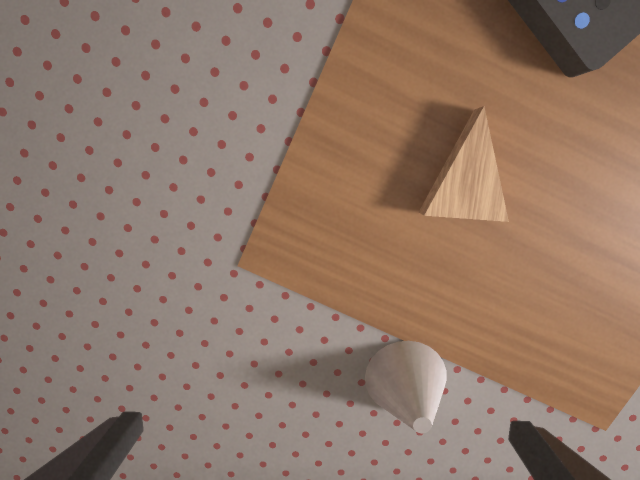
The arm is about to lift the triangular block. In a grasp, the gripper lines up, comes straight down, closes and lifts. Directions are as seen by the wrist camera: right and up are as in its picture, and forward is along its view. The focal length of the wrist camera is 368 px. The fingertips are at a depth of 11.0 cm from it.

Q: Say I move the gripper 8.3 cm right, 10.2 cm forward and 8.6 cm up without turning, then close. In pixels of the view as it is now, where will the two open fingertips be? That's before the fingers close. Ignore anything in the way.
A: [371, 184] and [562, 187]

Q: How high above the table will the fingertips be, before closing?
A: 0.5 cm

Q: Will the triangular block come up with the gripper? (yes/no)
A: yes

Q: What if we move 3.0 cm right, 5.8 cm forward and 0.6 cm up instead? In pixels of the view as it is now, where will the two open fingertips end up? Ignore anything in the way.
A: [269, 346] and [509, 350]

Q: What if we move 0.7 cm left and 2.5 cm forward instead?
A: [158, 387] and [454, 394]

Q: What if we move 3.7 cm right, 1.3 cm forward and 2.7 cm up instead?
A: [271, 321] and [600, 327]

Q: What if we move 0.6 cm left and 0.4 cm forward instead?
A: [129, 414] and [480, 423]

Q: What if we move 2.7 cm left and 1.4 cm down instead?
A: [54, 468] and [417, 478]

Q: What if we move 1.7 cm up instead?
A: [143, 364] and [508, 371]
